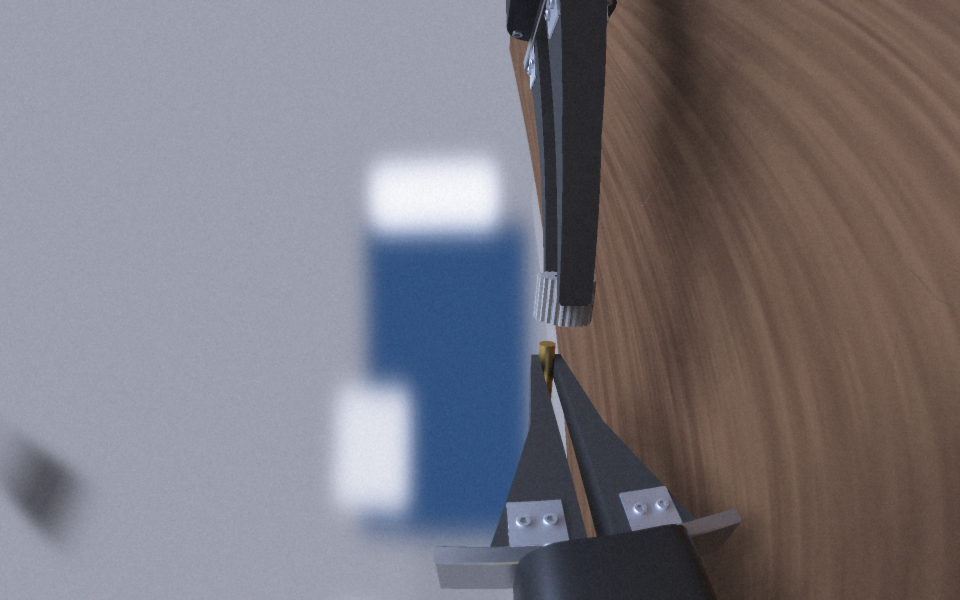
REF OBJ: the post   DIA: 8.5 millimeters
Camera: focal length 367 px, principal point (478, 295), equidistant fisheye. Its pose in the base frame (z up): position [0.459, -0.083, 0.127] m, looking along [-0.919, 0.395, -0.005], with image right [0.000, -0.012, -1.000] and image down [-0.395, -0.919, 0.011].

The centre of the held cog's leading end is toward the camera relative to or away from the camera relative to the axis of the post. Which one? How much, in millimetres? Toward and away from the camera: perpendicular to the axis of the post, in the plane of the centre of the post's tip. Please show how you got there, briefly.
Leading end at (562, 318), post at (547, 343)
Gap along the axis ≈ 25.6 mm
Pushed straight on, it lands at (557, 376)
Its miss has a component of 32.1 px toward the camera
Scale that way ≈ 0.83 px/mm
Offset = 32.1 / 0.83 = 38.7 mm
Answer: toward, 38.7 mm
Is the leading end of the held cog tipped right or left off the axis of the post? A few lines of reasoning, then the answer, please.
Leading end at (562, 318)
10 mm back along its center line: (565, 293)
If it were straight, that would be at (563, 293)
The difference has a component of 1.5 px right
At about 2.55 px/mm, that's 1.5 / 2.55 = 0.6 mm
Its tail end leans asin(0.6 / 10) = 3° that way, so its leading end points left
Answer: left
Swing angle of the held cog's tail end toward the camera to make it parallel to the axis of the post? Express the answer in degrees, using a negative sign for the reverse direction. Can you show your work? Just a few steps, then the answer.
If it were straight, the held cog would be seen about 73° from end-on
It's seen about 74° from end-on
Its tail end leans 74 - 73 = 1° away from the camera, so its leading end points toward the camera
Answer: 1
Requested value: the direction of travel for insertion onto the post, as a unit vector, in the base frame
[-0.60, -0.80, 0.01]
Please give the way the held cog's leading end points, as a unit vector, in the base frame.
[-0.59, -0.80, 0.07]
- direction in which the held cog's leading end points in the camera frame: [-0.06, 0.97, 0.23]
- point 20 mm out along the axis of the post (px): (549, 306)
